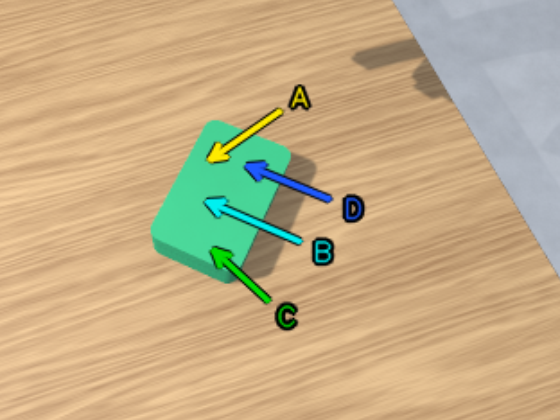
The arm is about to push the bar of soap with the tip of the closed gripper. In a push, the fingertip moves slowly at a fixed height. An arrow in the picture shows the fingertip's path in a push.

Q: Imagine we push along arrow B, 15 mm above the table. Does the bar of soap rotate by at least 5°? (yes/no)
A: yes
